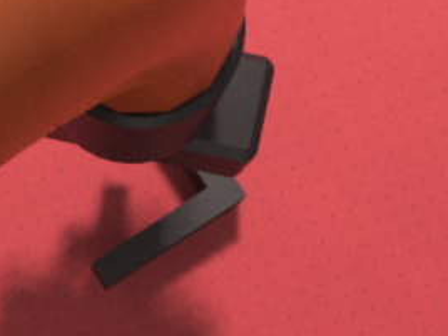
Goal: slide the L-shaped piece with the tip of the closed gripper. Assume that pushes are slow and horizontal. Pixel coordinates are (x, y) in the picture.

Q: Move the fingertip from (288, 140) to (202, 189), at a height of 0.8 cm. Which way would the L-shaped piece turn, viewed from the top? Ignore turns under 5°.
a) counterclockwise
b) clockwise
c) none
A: c

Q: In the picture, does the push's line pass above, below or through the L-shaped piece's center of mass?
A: Through it

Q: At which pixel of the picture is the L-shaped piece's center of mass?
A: (175, 201)

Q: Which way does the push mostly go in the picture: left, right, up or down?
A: left
